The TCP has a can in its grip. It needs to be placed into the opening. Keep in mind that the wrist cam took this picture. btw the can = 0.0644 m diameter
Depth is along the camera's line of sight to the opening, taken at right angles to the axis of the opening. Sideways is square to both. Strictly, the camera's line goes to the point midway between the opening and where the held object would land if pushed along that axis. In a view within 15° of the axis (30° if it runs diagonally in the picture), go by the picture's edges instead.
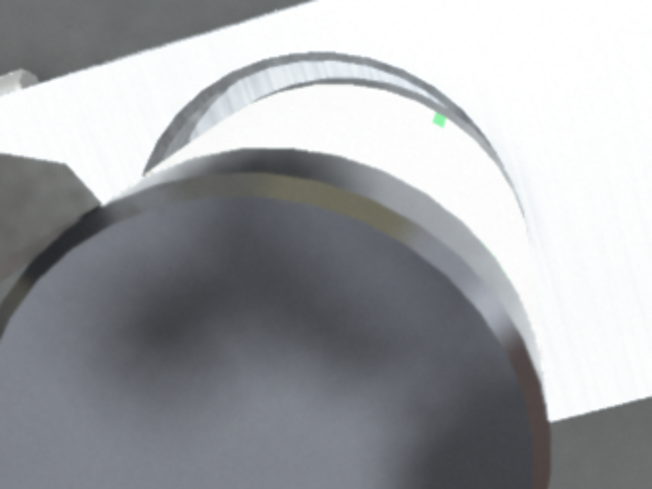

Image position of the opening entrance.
x=327, y=247
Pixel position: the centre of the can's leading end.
x=351, y=254
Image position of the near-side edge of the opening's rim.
x=407, y=83
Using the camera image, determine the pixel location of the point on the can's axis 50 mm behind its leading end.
x=303, y=361
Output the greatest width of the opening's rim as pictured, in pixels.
371 px
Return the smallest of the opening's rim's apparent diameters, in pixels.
348 px
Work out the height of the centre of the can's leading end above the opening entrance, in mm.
2.0 mm
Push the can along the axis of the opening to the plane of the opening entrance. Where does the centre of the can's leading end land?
x=352, y=251
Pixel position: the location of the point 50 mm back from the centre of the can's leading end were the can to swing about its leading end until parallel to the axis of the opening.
x=303, y=361
